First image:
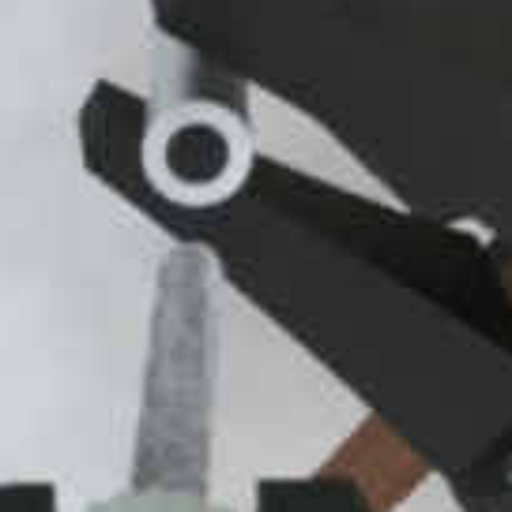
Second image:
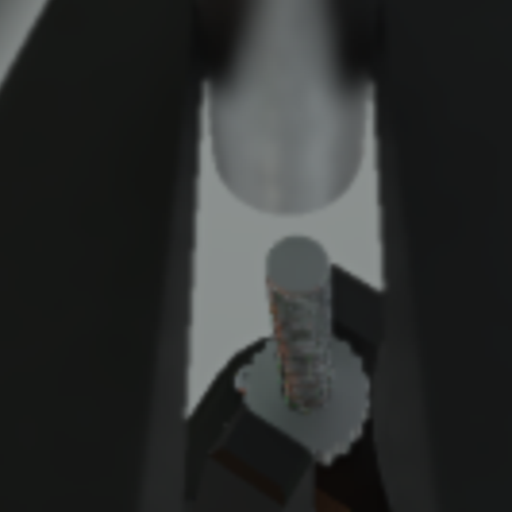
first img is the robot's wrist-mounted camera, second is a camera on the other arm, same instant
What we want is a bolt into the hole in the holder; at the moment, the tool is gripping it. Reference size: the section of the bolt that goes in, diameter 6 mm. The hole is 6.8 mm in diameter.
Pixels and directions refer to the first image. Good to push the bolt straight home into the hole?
No. Tilt the bolt's back end 2.5 degrees right, pivoting on its tip. Move the bolt 0.7 mm to the near side. Then guide it straight in.
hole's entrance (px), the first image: x=197, y=154
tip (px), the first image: x=191, y=269
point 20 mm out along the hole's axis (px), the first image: x=195, y=252
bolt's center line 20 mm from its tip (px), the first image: x=177, y=402
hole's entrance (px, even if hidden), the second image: x=287, y=146
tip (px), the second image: x=297, y=264
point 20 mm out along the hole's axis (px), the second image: x=287, y=255
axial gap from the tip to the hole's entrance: 21.8 mm
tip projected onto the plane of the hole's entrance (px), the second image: x=298, y=146
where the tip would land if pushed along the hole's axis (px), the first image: x=193, y=161
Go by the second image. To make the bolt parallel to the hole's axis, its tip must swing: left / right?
right
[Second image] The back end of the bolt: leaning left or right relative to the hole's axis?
right
